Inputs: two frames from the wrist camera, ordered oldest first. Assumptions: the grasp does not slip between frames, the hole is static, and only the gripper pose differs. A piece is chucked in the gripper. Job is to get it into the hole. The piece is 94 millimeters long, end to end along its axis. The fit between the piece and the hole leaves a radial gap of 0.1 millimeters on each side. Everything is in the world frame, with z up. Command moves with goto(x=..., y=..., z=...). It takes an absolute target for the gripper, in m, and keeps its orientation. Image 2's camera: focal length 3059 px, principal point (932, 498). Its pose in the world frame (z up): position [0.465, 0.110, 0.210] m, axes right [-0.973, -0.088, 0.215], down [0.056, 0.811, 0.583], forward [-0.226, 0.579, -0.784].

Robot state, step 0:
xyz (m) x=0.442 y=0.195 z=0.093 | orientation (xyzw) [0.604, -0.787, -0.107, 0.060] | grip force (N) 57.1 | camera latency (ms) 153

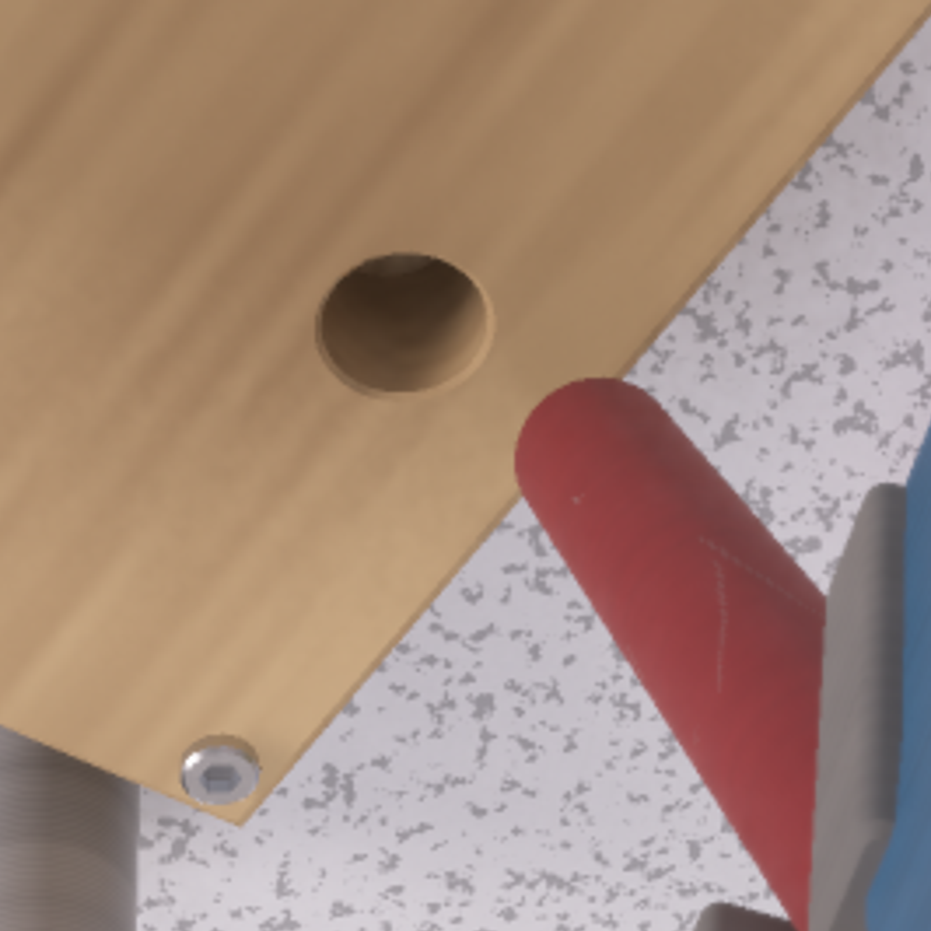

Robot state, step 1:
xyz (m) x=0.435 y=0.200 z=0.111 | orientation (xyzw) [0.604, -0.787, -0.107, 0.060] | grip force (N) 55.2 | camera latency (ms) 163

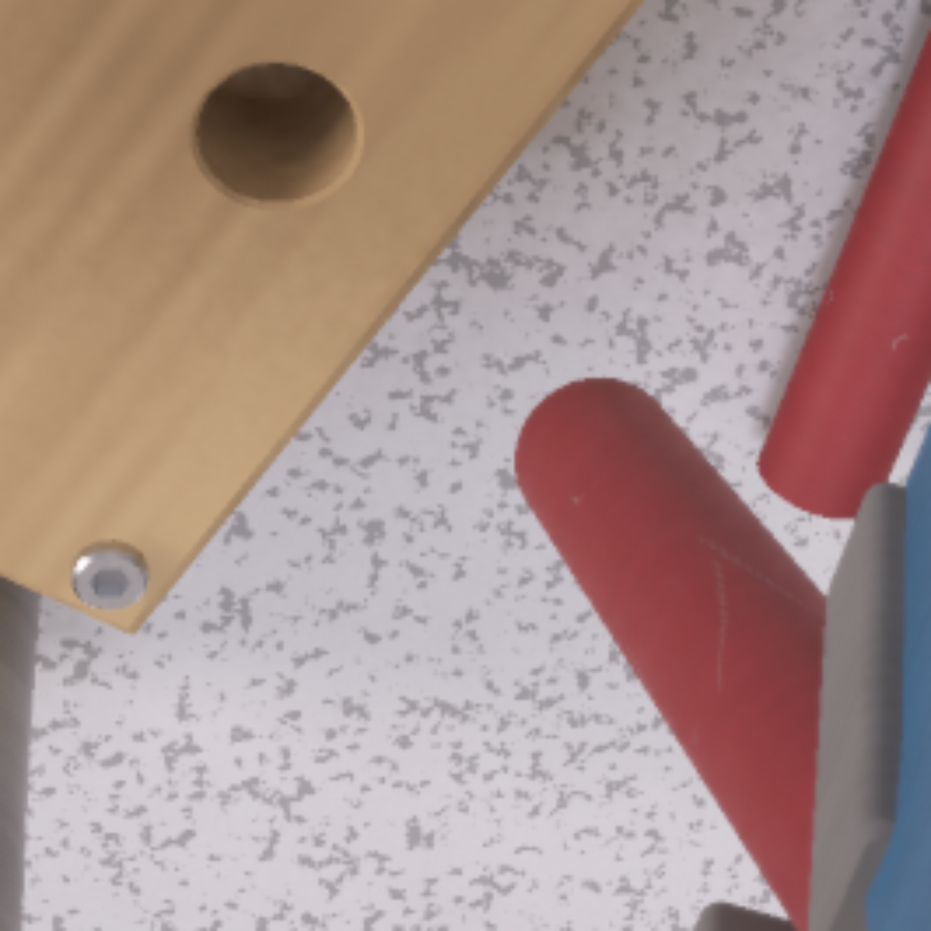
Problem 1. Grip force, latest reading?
55.2 N
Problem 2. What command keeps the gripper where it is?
goto(x=0.435, y=0.200, z=0.111)
